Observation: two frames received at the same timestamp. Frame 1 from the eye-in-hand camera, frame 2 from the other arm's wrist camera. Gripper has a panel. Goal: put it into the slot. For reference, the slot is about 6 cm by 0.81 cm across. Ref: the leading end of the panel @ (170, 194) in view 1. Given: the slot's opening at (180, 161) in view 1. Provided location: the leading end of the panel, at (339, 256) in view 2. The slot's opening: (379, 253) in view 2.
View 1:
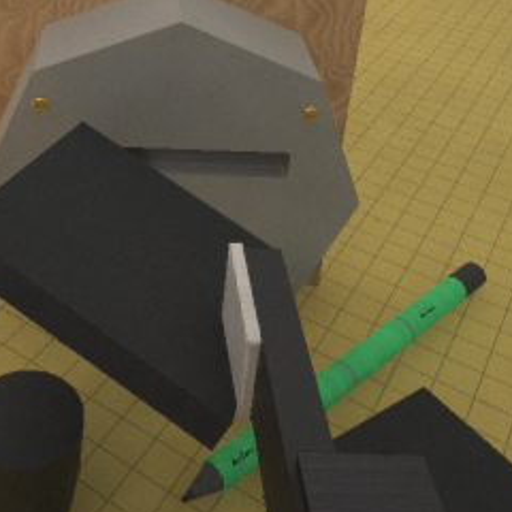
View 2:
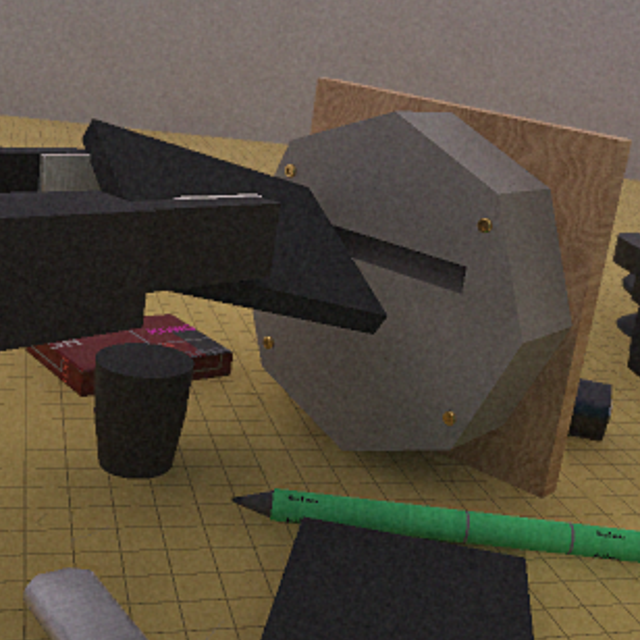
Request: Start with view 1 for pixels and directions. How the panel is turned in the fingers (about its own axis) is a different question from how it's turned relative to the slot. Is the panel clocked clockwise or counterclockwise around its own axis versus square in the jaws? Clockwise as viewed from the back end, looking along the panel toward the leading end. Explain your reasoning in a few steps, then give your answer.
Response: Across its leading end, its midline runs from (76, 131) to (268, 259)
Square in the fingers, that would run from (63, 179) to (285, 210)
So it's rolled about 28° clockwise
=> Clockwise
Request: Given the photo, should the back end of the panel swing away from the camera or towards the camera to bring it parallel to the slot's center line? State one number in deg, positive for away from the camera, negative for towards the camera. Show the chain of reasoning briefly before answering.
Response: Leading end at (170, 194)
50 mm back along its center line: (115, 279)
If it were straight, that would be at (180, 339)
The difference has a component of 52.3 px towards the camera
At about 3.86 px/mm, that's 52.3 / 3.86 = 13.5 mm
Its back end leans asin(13.5 / 50) = 16° that way, so its leading end points away from the camera
=> 16
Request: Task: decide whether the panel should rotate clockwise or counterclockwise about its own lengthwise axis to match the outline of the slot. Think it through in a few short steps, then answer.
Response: Across its leading end, its midline runs from (76, 131) to (268, 259)
Matched to the slot, that would run from (63, 175) to (285, 214)
So it's rolled about 26° clockwise
=> Counterclockwise
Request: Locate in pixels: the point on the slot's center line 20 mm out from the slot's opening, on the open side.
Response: (184, 205)
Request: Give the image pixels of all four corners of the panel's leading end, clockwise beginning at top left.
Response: (82, 120), (275, 249), (260, 269), (70, 141)
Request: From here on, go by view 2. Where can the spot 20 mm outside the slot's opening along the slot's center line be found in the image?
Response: (337, 260)
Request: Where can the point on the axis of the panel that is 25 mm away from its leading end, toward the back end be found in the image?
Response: (269, 237)
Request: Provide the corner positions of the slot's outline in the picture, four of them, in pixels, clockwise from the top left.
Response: (306, 216), (466, 266), (461, 294), (302, 241)
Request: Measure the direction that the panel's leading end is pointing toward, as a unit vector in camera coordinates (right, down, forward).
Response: [0.75, 0.18, 0.64]
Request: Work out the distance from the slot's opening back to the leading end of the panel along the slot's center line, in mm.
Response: 14.8
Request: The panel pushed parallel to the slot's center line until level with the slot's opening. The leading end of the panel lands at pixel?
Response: (370, 251)
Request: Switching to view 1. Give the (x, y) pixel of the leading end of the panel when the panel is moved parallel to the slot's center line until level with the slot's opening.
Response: (168, 162)
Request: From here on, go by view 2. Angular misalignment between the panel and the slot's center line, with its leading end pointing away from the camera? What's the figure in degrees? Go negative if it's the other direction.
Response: -10
